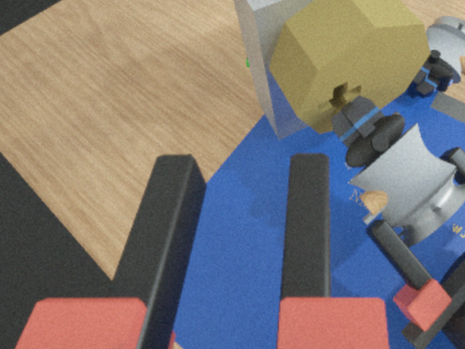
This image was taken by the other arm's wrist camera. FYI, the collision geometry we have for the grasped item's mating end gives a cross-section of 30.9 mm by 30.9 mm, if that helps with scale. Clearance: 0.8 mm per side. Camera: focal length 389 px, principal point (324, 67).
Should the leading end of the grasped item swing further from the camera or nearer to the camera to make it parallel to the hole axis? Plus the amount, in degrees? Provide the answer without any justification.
Further, 21 degrees
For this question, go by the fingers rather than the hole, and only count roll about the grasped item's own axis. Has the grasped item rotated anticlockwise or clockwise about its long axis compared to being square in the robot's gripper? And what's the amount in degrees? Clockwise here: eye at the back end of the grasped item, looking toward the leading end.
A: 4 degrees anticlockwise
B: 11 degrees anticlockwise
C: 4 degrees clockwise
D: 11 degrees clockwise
B
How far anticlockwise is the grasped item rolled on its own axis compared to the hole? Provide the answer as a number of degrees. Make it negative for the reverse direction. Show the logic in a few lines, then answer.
Across its leading end, its midline runs from (330, 119) to (358, 95)
Matched to the hole, that would run from (331, 118) to (357, 97)
So it's rolled about 15° anticlockwise
Final answer: 15
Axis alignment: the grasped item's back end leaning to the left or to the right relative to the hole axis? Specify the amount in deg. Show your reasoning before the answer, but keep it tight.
Leading end at (344, 107)
50 mm back along its center line: (397, 168)
If it were straight, that would be at (389, 171)
The difference has a component of 8.2 px to the right
At about 1.67 px/mm, that's 8.2 / 1.67 = 4.9 mm
Its back end leans asin(4.9 / 50) = 6° that way, so its leading end points to the left
Final answer: Right, 6 degrees
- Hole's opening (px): (339, 99)
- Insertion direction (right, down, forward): [-0.49, -0.69, 0.54]
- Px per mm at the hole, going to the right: 1.5
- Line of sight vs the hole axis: 63 degrees
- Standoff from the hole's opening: 6.8 mm
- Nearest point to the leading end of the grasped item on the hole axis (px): (345, 106)
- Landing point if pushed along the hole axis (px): (339, 99)
